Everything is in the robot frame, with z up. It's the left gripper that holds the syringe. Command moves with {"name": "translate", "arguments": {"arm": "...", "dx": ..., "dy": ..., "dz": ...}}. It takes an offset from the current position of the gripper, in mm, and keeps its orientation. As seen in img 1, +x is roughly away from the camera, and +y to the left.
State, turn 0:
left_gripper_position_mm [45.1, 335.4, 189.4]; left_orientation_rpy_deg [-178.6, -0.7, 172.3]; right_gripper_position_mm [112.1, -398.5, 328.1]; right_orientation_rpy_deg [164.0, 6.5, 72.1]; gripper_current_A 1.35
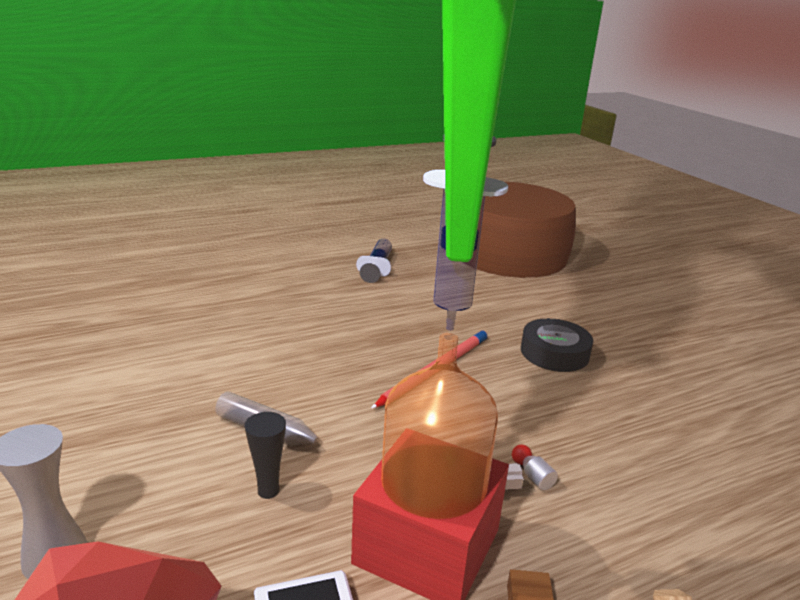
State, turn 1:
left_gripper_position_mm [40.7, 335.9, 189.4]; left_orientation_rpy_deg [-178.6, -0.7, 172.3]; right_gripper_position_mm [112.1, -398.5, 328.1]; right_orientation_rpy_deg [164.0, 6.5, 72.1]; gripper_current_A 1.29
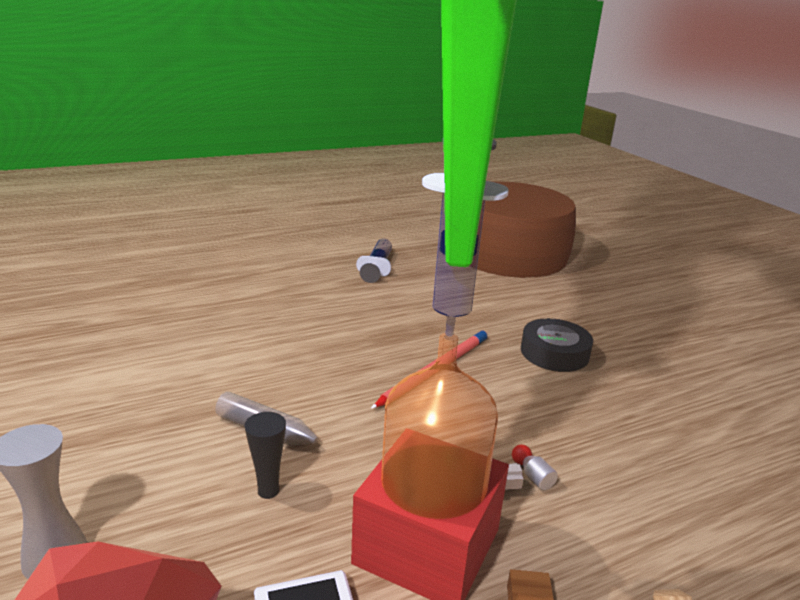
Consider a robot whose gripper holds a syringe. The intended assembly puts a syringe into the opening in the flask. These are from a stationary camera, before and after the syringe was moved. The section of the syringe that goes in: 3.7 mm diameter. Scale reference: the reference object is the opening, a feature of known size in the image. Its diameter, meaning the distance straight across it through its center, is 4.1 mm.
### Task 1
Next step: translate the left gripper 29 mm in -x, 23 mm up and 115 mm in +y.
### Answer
{"name": "translate", "arguments": {"arm": "left", "dx": -29.0, "dy": 115.0, "dz": 23.0}}
